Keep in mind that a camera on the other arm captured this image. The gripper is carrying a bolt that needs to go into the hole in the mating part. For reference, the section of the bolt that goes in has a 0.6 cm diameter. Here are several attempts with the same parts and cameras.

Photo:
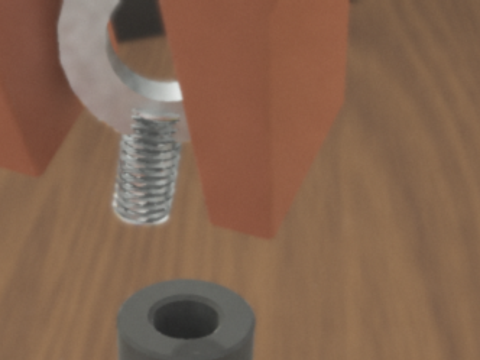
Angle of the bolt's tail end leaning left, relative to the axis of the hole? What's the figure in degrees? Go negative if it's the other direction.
-8
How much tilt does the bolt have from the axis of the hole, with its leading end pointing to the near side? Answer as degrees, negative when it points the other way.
-2
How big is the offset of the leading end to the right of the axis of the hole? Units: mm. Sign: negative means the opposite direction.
-5
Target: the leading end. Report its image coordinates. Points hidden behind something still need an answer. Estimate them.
(141, 211)

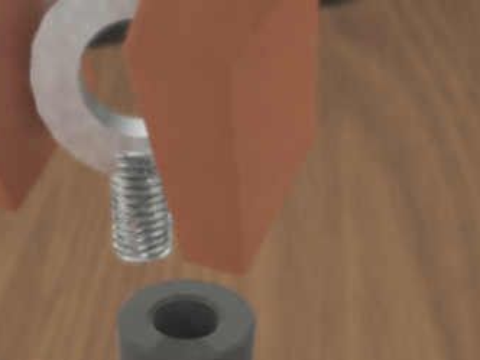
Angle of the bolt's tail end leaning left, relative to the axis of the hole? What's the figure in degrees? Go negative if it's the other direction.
0
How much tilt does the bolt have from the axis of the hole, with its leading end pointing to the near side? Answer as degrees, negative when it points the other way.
0
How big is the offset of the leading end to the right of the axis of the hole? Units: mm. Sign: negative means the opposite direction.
-4
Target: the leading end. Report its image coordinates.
(142, 248)

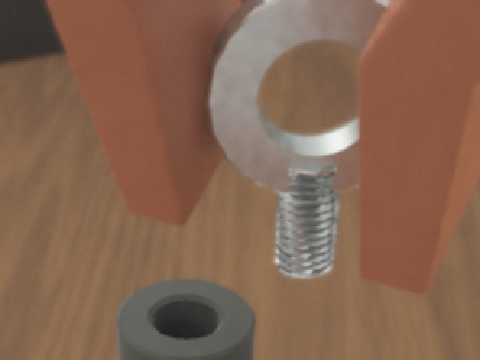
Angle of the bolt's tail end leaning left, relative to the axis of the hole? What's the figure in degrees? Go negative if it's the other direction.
1
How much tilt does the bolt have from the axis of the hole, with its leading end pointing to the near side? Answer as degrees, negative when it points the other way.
-1
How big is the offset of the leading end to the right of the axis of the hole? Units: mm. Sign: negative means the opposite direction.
12
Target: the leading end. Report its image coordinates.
(303, 263)

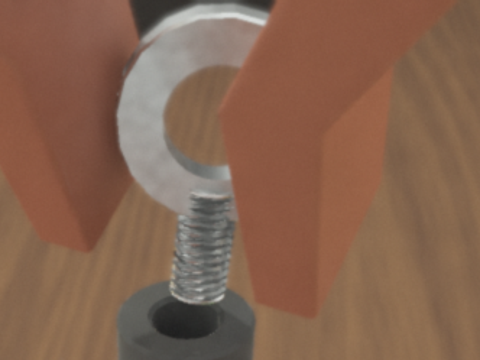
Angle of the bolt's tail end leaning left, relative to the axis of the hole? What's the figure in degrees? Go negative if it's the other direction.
-6
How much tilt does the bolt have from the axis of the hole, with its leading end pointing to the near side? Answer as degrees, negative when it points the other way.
7
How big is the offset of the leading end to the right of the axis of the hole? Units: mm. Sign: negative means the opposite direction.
1
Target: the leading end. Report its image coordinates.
(197, 292)

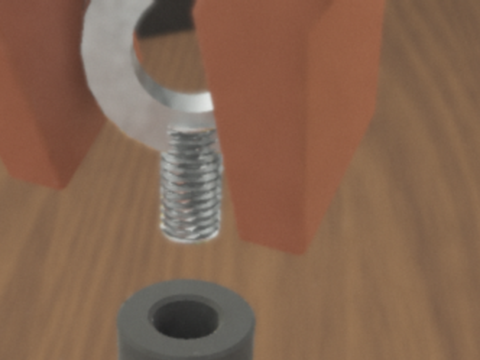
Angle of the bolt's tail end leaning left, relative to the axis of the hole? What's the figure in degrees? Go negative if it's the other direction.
0
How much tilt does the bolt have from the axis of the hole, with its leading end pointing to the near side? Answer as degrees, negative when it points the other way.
0
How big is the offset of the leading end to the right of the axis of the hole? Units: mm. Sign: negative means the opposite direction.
0
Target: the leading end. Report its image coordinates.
(190, 229)

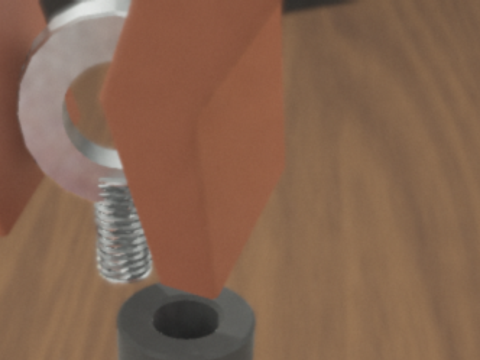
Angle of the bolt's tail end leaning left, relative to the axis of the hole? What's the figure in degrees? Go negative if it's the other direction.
0
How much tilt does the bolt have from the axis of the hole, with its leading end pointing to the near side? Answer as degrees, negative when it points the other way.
0
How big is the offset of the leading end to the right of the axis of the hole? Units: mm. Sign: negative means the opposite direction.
-6
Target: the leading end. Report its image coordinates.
(124, 269)

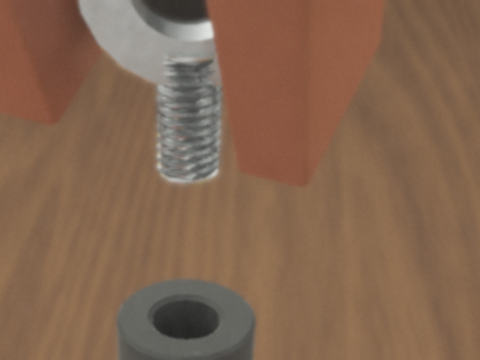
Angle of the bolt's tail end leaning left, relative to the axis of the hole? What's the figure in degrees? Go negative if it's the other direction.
0
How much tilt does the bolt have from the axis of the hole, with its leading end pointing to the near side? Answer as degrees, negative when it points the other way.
0
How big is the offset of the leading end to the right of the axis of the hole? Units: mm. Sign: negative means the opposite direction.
0
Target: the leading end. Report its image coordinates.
(188, 170)
